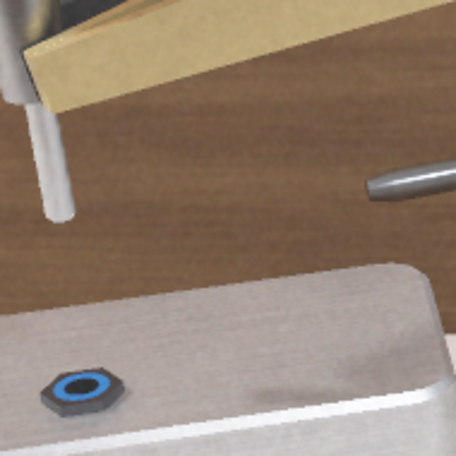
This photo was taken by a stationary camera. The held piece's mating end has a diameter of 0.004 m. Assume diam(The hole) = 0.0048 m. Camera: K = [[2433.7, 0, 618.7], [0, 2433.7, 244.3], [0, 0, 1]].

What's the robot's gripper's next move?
Shift the held piece 1.3 mm left. Then guide it straight in.
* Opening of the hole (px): (81, 386)
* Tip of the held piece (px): (61, 217)
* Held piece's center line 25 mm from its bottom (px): (29, 39)
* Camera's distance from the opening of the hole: 33.8 cm
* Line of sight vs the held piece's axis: 66.1 degrees
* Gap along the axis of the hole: 24.9 mm
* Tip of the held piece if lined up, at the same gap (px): (51, 220)
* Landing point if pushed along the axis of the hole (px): (91, 383)
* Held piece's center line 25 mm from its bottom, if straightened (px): (30, 39)
